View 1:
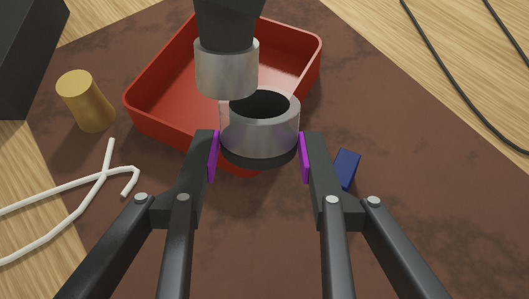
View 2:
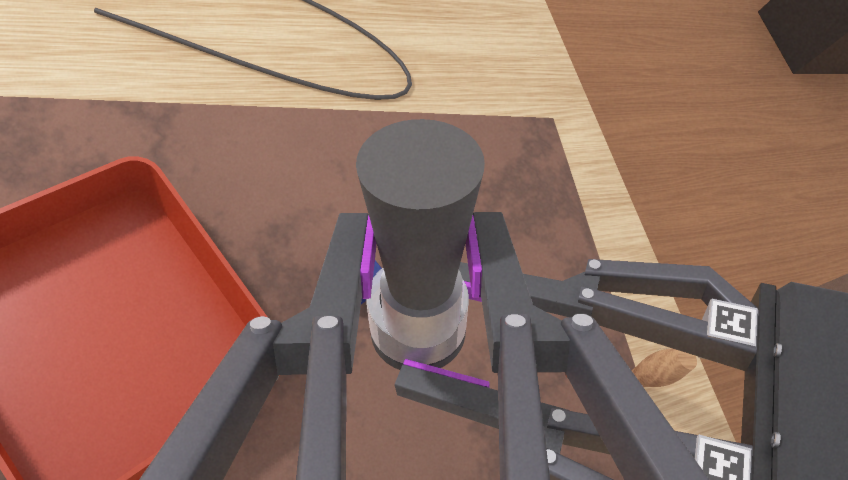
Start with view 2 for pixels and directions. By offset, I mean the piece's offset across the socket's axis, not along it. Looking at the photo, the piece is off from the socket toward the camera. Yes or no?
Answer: Yes
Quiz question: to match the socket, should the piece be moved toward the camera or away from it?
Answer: Away from it
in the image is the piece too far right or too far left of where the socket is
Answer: too far right
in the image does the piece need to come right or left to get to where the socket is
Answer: left
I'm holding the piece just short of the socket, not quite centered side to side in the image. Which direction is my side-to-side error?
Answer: Rightward.
